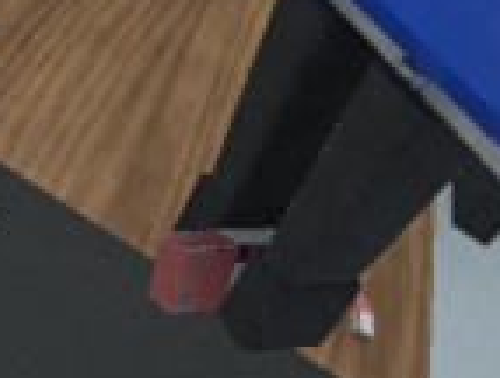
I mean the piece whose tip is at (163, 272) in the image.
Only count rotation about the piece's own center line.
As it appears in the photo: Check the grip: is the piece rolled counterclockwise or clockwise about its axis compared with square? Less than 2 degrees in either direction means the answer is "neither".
Counterclockwise
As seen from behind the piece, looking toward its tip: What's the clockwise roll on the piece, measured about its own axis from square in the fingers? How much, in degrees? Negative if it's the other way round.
18.4
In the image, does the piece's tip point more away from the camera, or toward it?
Toward
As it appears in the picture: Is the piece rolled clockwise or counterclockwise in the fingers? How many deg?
Counterclockwise, 18.4 degrees
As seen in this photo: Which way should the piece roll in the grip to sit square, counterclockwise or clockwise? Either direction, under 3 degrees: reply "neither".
Clockwise
